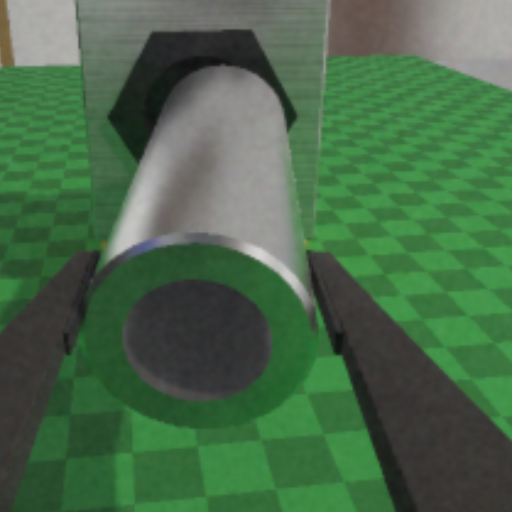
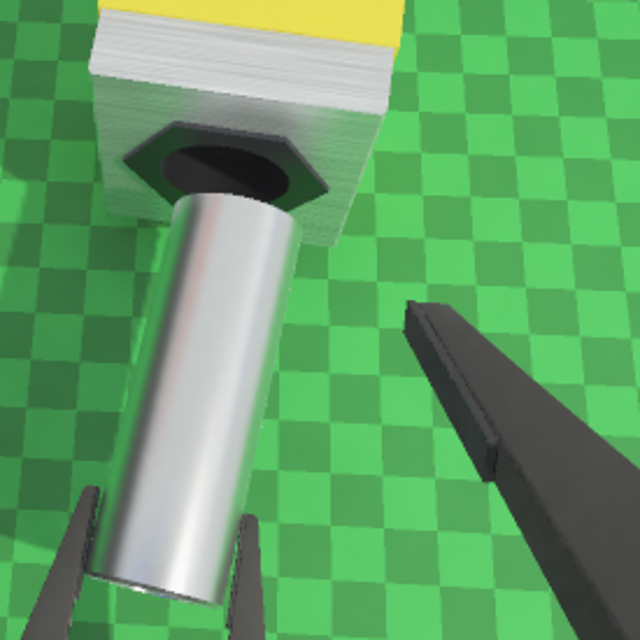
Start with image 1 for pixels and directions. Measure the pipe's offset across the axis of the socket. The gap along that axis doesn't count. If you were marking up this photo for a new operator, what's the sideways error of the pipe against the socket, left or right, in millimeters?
Right, 6 mm
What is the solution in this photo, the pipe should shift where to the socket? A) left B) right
A
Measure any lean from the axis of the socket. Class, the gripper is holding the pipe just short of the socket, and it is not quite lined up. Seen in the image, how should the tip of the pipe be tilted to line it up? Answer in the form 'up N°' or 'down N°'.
down 3°
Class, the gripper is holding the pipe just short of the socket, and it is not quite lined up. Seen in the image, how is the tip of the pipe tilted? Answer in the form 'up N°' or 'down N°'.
up 3°
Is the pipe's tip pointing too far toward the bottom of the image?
No
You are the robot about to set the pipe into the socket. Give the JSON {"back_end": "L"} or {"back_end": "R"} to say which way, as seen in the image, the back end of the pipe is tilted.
{"back_end": "L"}
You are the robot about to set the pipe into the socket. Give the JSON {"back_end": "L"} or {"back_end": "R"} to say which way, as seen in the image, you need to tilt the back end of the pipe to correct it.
{"back_end": "R"}
